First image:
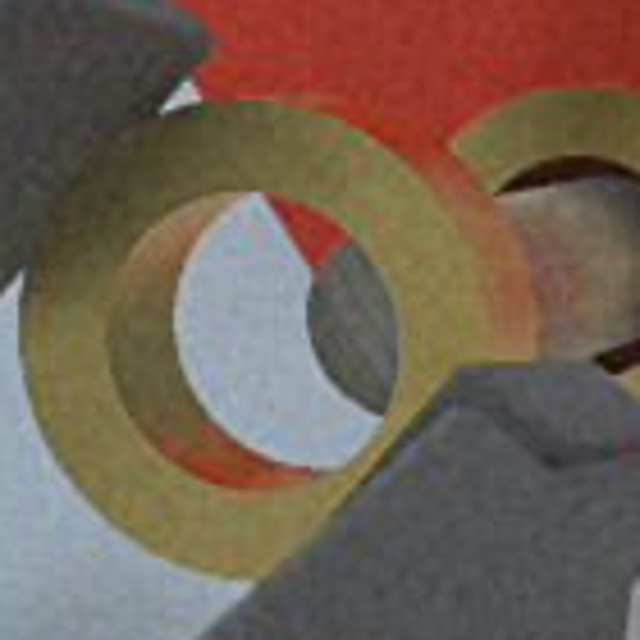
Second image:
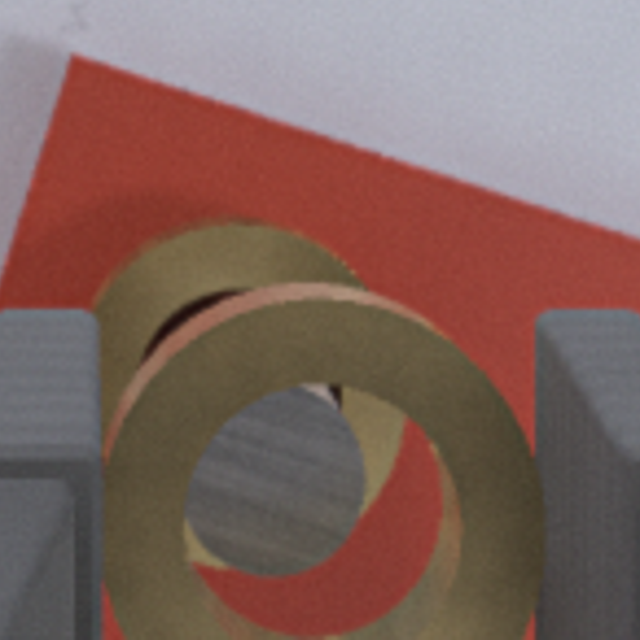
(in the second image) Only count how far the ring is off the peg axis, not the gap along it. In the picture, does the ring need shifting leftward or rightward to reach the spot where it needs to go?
It needs shifting leftward.
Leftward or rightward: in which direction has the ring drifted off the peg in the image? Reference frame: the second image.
Rightward
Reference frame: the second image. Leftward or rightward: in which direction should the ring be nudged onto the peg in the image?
Leftward
